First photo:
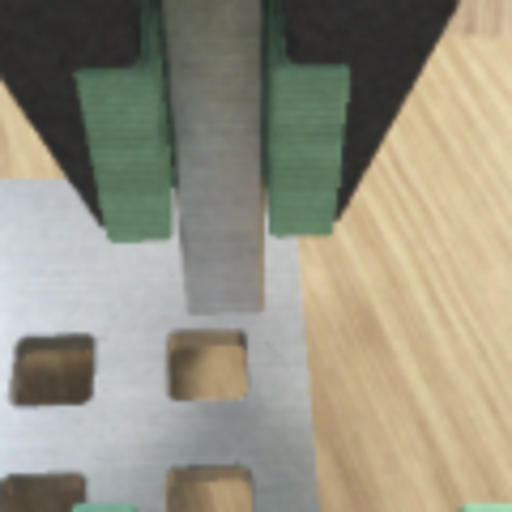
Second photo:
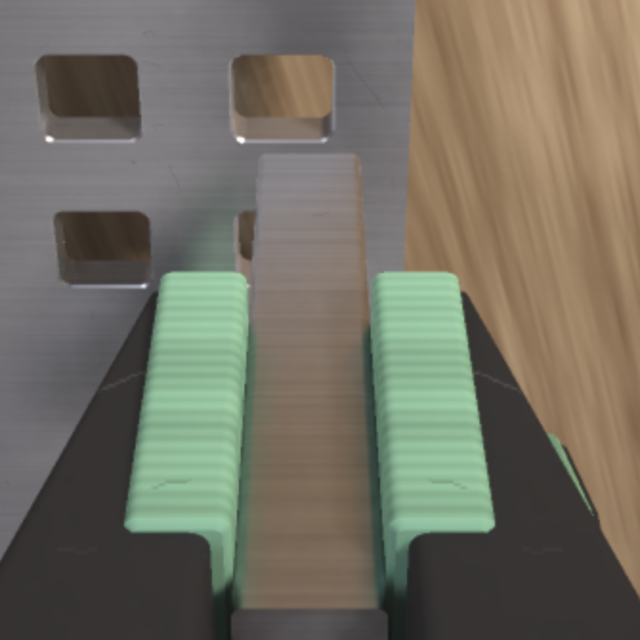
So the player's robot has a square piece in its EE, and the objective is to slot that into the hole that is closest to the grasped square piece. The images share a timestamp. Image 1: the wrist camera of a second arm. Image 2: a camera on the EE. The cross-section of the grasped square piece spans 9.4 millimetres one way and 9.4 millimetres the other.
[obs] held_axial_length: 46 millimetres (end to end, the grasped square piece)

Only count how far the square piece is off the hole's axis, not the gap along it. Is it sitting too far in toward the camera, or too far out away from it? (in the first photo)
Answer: Too far out away from it
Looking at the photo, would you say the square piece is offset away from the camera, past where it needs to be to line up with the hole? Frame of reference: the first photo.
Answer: Yes
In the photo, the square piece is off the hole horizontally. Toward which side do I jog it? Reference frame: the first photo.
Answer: The left side
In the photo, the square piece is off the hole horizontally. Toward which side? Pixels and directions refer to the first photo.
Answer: The right side
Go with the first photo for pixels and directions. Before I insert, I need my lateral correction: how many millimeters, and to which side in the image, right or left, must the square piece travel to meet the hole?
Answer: 3 mm, left
